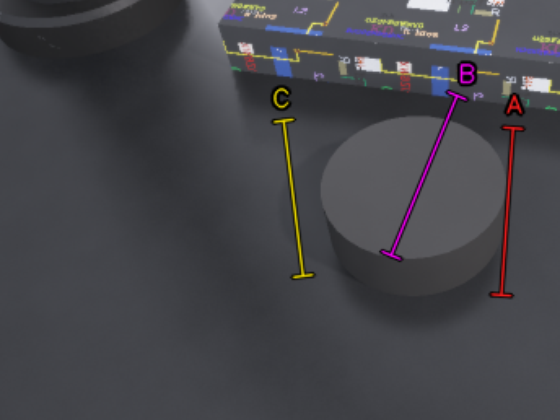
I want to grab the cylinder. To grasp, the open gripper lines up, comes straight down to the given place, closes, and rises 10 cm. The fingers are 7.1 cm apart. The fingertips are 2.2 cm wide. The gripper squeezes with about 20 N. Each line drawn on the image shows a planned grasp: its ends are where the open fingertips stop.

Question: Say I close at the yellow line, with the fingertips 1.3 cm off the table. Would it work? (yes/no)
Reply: no
